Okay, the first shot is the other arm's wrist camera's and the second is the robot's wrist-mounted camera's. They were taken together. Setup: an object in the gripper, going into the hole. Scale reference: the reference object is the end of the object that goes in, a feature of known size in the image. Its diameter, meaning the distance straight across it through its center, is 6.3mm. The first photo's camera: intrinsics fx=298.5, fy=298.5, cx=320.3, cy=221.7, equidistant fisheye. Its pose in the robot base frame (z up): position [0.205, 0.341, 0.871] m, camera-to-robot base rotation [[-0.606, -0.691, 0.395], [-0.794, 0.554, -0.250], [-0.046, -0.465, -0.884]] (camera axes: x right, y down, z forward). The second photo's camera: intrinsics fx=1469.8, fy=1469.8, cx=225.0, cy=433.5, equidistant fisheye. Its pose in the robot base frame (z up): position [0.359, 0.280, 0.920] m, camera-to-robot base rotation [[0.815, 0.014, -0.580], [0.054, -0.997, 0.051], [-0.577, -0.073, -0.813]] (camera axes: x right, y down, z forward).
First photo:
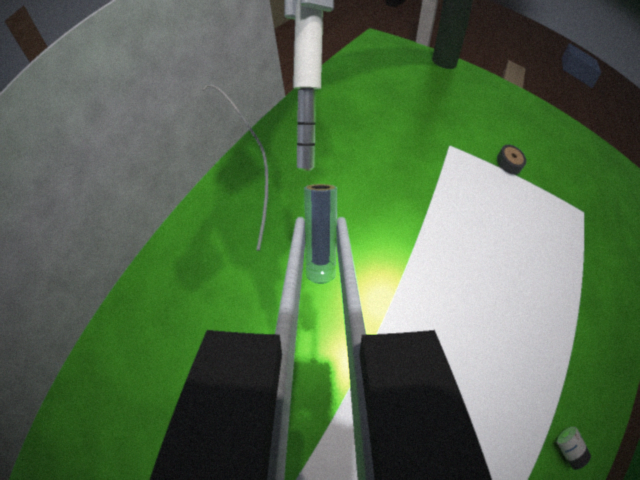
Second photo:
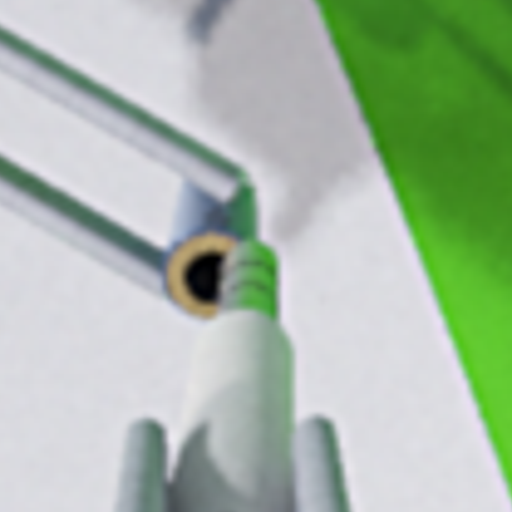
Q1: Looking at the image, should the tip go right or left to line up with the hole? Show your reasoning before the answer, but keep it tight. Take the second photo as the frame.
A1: Tip at (253, 264), hole at (211, 277)
Gap along the axis ≈ 6.2 mm
Pushed straight in, it lands at (253, 248)
Its miss has a component of 40.5 px right
Scale that way ≈ 8.45 px/mm
Offset = 40.5 / 8.45 = 4.8 mm
Answer: Left
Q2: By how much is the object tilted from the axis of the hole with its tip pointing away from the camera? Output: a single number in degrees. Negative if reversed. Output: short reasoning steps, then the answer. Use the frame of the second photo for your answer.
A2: If it were straight, the object would be seen about 17° from end-on
It's seen about 17° from end-on
Its rear end leans 17 - 17 = 0°
Answer: 0
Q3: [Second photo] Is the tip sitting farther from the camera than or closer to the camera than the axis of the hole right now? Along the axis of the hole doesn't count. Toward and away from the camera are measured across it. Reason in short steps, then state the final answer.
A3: The second photo: tip at (253, 264), hole at (211, 277)
The first photo: tip at (305, 169), hole at (320, 187)
Let g be the gap along the axis, d the offset away from the second photo's camera, and s the offset to the right in the second photo
s ≈ 4.8 mm
In the second photo it looks -2.0 mm out along the axis: 0.3 g + 0.95 d - 0.04 s = -2.0
In the first photo it looks 6.6 mm out along the axis: 0.98 g + 0.1 d + 0.18 s = 6.6
Solving: g = 6.2 mm, d = -3.9 mm
Answer: Closer
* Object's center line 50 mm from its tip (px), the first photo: (308, 35)
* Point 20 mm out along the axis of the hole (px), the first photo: (320, 132)
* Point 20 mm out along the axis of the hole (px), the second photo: (207, 333)
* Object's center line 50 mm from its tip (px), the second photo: (237, 445)
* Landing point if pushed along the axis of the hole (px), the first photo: (305, 185)
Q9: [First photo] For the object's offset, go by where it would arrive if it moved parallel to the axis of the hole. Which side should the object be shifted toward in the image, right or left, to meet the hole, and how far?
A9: Right, 5.5 mm
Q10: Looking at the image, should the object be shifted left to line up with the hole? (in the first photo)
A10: No
